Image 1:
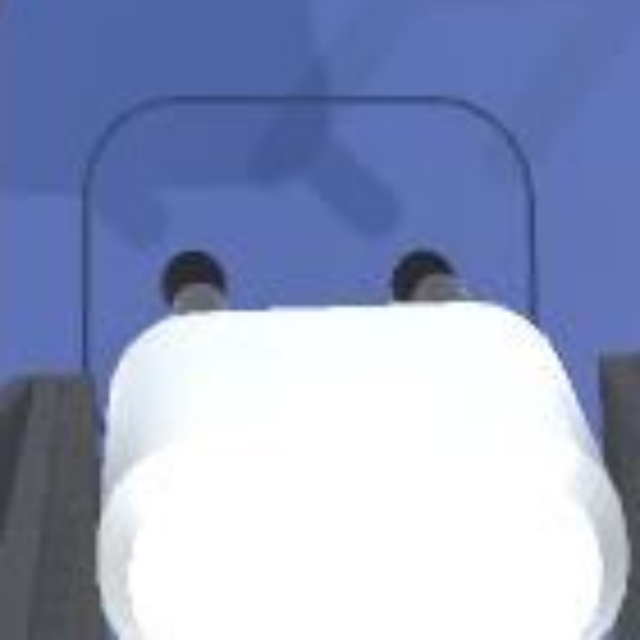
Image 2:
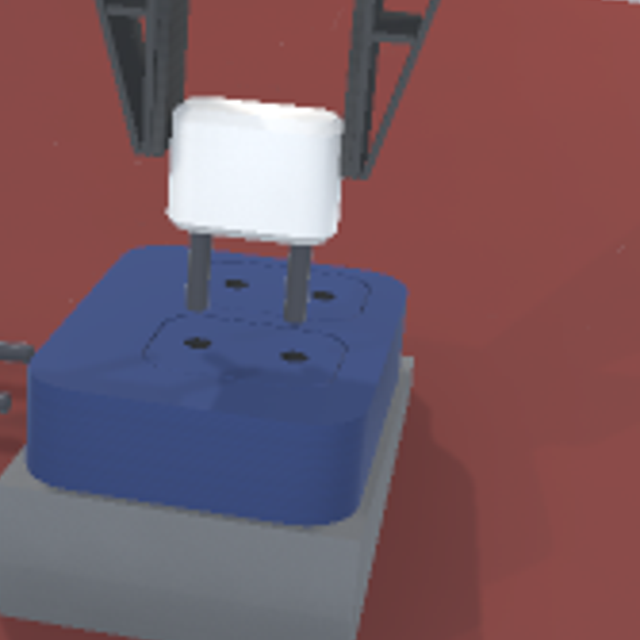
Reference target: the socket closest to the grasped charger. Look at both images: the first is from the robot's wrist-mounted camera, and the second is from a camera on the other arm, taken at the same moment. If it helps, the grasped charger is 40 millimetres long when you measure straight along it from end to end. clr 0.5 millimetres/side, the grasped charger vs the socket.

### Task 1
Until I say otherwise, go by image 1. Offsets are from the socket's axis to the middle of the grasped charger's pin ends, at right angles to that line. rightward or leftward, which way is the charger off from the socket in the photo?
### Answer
rightward
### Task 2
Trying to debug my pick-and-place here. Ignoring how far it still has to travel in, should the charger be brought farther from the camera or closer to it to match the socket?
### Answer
Farther
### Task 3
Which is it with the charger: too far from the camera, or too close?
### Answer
Too close to the camera, 1.3 mm.
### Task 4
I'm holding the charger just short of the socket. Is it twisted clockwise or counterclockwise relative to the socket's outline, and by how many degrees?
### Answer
Counterclockwise, 2 degrees.
